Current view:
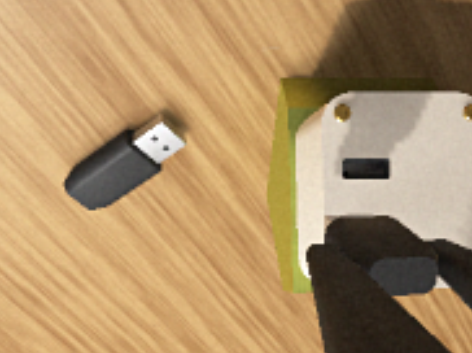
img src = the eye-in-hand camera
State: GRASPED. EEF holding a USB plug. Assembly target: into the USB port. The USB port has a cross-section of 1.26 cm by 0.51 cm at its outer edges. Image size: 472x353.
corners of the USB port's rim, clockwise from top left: x=342, y=159, x=390, y=158, x=390, y=178, x=343, y=179
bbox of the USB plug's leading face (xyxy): [323, 213, 373, 233]
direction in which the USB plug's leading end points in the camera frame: [-0.01, -0.19, 0.98]
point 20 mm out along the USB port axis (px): x=389, y=160
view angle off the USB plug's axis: 21°
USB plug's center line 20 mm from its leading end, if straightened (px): x=372, y=221
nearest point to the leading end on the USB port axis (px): x=379, y=164

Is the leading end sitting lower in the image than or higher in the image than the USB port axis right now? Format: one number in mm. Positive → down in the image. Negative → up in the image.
14

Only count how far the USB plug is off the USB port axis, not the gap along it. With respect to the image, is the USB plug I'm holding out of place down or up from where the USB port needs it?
down

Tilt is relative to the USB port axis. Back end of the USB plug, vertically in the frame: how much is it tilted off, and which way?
16°, down

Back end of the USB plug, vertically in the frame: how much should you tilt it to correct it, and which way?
16°, up

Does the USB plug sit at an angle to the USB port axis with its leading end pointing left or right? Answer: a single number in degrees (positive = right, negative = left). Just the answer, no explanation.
-1
